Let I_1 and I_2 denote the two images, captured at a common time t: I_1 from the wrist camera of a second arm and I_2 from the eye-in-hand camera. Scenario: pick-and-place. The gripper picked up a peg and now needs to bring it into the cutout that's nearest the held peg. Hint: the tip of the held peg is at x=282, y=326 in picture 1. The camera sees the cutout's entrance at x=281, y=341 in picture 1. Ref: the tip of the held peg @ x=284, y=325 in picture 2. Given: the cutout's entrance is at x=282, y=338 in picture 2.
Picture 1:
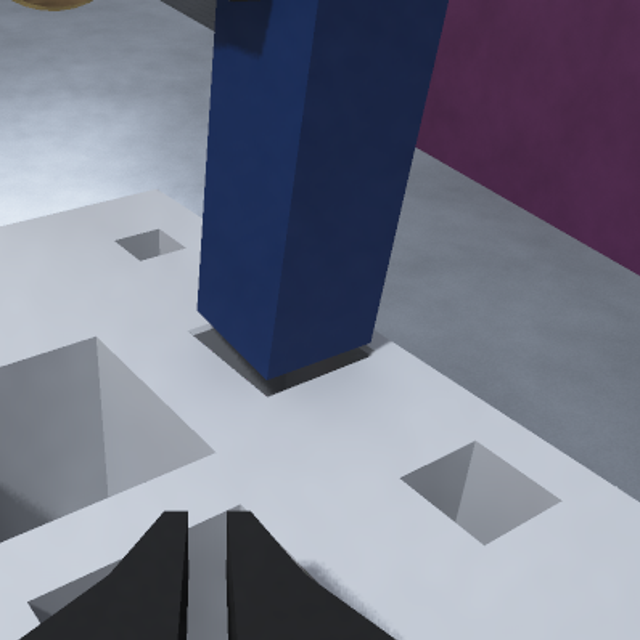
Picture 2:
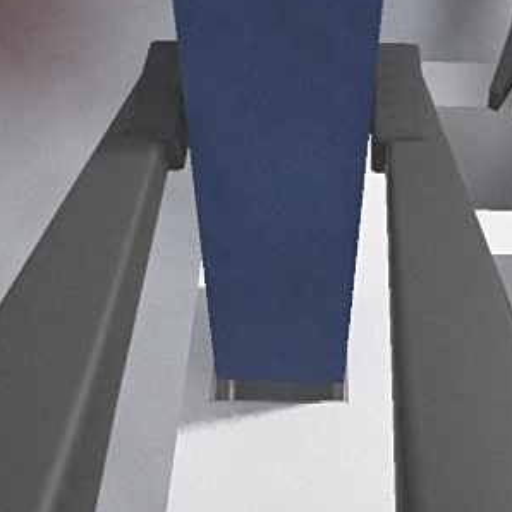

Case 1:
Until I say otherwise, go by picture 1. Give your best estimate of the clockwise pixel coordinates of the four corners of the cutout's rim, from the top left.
x=193, y=331, x=292, y=298, x=372, y=352, x=268, y=393
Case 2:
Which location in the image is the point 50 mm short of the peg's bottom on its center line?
x=314, y=104
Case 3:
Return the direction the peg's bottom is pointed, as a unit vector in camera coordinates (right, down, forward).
[-0.06, 0.77, 0.64]
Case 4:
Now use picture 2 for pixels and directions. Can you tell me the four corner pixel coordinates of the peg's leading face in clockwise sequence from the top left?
x=231, y=274, x=344, y=279, x=343, y=383, x=215, y=378
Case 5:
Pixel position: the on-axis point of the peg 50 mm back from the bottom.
x=284, y=170
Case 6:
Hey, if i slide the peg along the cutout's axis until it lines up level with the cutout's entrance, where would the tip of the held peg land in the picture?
x=284, y=335
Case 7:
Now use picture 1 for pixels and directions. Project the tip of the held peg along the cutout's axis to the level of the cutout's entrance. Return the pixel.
x=281, y=344
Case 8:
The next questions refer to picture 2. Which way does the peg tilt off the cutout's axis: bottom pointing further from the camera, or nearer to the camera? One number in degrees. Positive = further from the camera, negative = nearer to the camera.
-5.3
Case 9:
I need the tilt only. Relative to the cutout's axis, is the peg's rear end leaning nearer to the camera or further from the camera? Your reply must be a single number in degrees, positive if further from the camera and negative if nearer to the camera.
5.3
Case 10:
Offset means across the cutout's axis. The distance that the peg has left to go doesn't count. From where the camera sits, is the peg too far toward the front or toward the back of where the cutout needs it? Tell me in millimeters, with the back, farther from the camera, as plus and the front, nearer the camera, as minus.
+0.7 mm
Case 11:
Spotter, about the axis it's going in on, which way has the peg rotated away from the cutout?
Clockwise
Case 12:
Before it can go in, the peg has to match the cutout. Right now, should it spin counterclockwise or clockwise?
counterclockwise
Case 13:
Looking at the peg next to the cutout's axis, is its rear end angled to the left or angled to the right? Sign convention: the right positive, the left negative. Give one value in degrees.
0.5
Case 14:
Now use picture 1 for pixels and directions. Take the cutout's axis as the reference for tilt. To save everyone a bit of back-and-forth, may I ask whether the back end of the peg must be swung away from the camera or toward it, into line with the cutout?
Away
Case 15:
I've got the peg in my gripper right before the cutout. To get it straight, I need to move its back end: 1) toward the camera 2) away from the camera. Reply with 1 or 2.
2
